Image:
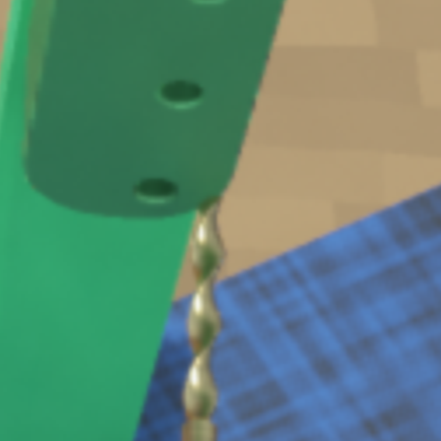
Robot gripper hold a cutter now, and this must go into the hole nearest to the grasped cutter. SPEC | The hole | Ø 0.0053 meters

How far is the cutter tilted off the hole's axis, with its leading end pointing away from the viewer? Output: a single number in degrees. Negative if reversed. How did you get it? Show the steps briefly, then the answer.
Leading end at (210, 202)
30 mm back along its center line: (202, 390)
If it were straight, that would be at (210, 398)
The difference has a component of 7.0 px toward the viewer
At about 3.7 px/mm, that's 7.0 / 3.7 = 1.9 mm
Its back end leans asin(1.9 / 30) = 4° that way, so its leading end points away from the viewer
Answer: 4
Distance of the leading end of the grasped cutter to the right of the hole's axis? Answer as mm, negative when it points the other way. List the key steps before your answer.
Leading end at (210, 202), hole at (155, 190)
Gap along the axis ≈ 0.9 mm
Pushed straight in, it lands at (210, 197)
Its miss has a component of 54.8 px to the right
Scale that way ≈ 7.52 px/mm
Offset = 54.8 / 7.52 = 7.3 mm
Answer: 7.3
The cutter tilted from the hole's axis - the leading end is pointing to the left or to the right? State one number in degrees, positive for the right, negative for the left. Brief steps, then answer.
Leading end at (210, 202)
30 mm back along its center line: (202, 390)
If it were straight, that would be at (210, 398)
The difference has a component of 8.2 px to the left
At about 7.86 px/mm, that's 8.2 / 7.86 = 1.0 mm
Its back end leans asin(1.0 / 30) = 2° that way, so its leading end points to the right
Answer: 2
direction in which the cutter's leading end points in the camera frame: [0.17, -0.78, 0.60]
